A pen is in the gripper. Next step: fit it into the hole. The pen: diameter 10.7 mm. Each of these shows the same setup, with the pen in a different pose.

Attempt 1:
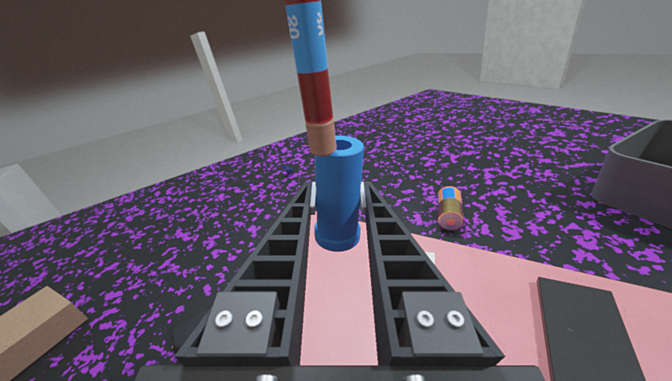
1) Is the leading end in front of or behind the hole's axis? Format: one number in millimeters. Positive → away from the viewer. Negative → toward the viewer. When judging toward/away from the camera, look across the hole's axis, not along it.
-8.6
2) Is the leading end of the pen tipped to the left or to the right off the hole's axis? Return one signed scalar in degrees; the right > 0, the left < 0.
6.3
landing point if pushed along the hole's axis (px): (323, 153)
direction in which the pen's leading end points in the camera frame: [0.10, 0.82, 0.57]

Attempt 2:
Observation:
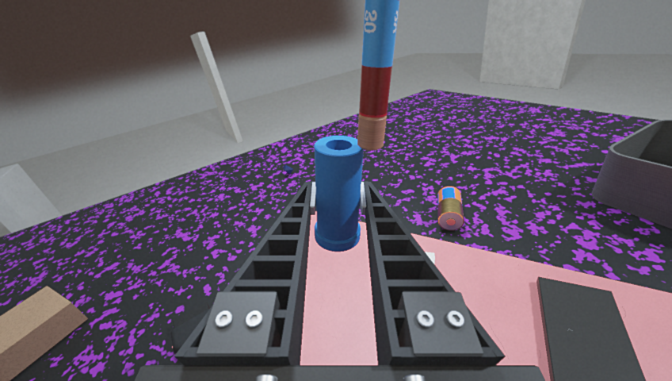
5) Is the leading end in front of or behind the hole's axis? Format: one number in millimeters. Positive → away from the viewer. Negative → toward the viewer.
-4.1
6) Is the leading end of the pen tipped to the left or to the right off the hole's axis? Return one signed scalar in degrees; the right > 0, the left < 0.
0.0
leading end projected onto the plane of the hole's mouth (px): (369, 149)
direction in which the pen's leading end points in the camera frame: [-0.01, 0.84, 0.54]

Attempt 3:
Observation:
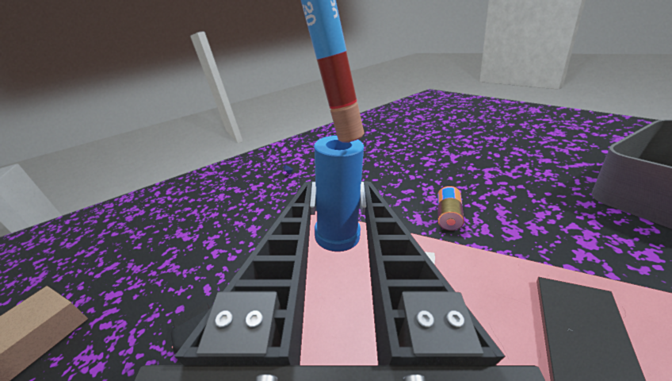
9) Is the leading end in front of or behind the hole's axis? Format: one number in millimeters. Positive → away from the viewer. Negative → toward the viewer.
-6.5
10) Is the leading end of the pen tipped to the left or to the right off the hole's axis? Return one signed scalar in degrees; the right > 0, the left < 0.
15.3
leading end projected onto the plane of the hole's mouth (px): (350, 151)
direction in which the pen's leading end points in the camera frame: [0.25, 0.85, 0.47]

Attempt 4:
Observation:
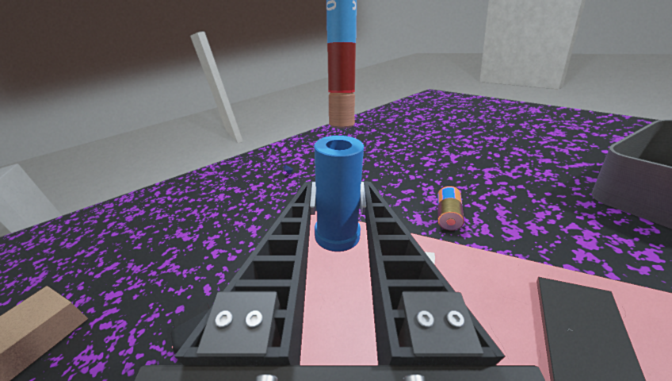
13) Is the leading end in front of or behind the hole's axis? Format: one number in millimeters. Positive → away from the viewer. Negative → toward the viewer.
1.1
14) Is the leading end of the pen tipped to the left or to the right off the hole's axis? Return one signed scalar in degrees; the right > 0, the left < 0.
1.3
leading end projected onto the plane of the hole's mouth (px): (341, 143)
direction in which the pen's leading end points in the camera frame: [0.01, 0.92, 0.39]

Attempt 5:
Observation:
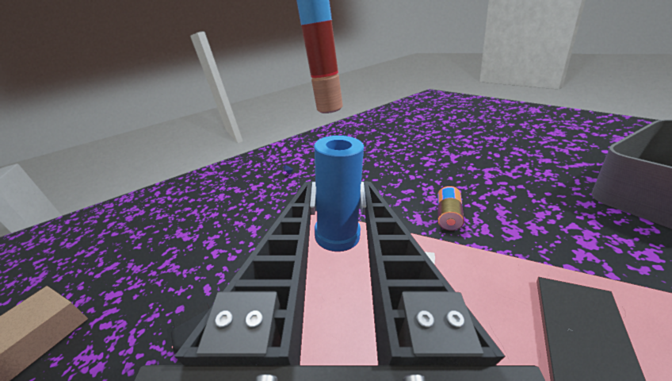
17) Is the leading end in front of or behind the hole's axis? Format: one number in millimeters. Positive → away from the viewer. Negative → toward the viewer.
1.8
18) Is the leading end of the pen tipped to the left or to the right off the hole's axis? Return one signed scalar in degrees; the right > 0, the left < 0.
9.0
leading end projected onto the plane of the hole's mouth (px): (330, 142)
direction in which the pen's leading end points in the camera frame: [0.15, 0.84, 0.53]

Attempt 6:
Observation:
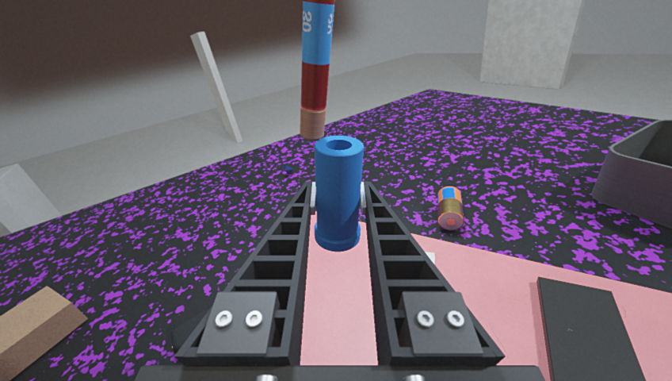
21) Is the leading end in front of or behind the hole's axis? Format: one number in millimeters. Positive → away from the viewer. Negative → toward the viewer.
7.2
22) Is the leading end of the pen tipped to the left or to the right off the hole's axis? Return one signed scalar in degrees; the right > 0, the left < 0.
-5.0
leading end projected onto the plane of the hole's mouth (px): (312, 138)
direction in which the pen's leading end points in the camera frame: [-0.10, 0.81, 0.58]

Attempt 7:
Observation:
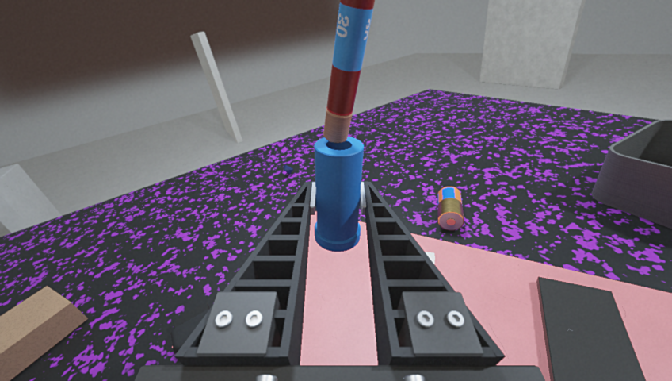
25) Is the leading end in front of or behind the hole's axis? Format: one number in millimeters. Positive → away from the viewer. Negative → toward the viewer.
3.7
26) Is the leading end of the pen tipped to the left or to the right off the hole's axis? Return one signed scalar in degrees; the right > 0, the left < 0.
-7.6
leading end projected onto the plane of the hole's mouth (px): (335, 141)
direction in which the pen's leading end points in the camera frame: [-0.14, 0.71, 0.69]

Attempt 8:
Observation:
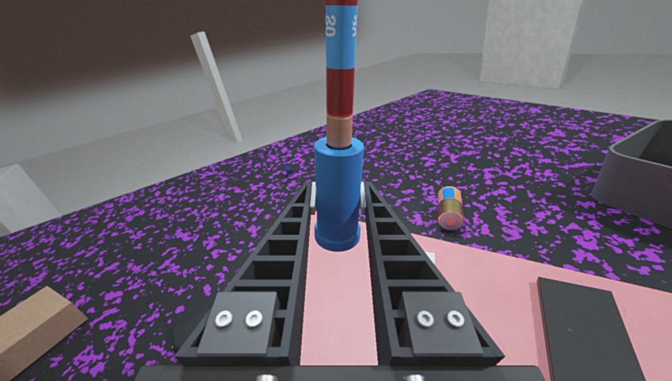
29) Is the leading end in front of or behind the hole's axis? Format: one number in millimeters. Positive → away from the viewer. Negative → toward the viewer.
0.0
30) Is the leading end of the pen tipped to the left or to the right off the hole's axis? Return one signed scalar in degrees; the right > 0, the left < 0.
0.0
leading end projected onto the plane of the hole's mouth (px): (339, 144)
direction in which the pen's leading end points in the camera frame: [-0.01, 0.84, 0.54]
